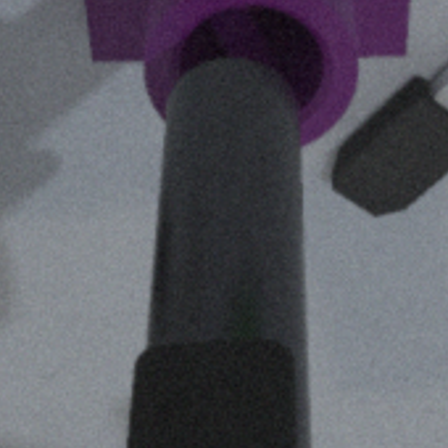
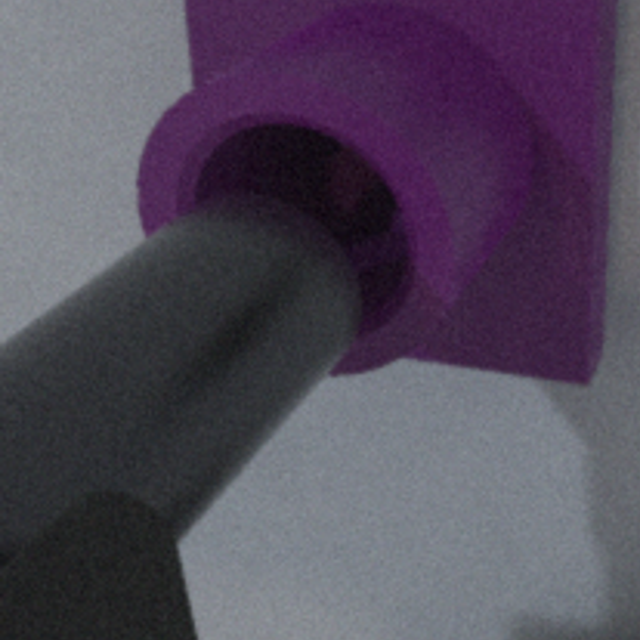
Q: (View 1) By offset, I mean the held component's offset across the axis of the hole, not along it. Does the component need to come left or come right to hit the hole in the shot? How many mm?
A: Right, 3 mm
